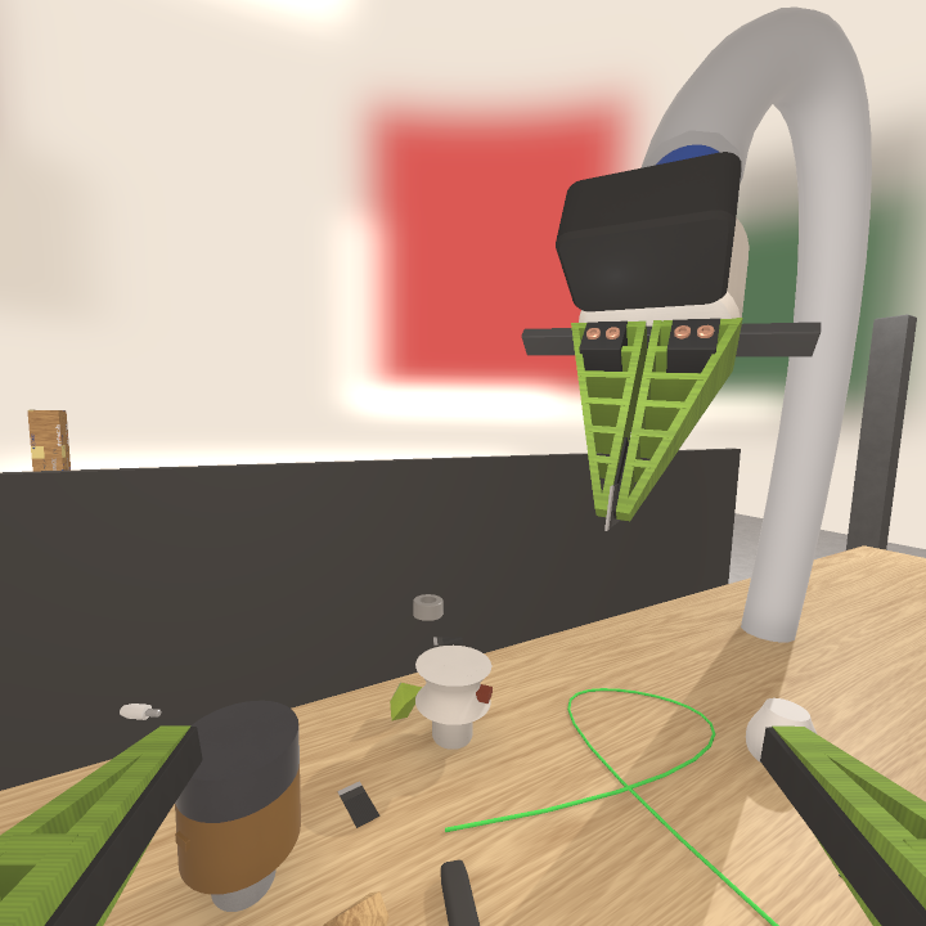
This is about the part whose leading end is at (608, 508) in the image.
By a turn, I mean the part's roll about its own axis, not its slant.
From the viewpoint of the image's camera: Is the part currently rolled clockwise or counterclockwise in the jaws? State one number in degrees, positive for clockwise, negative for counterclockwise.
0

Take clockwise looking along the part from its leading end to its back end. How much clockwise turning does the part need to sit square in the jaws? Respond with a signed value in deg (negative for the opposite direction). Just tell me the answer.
0
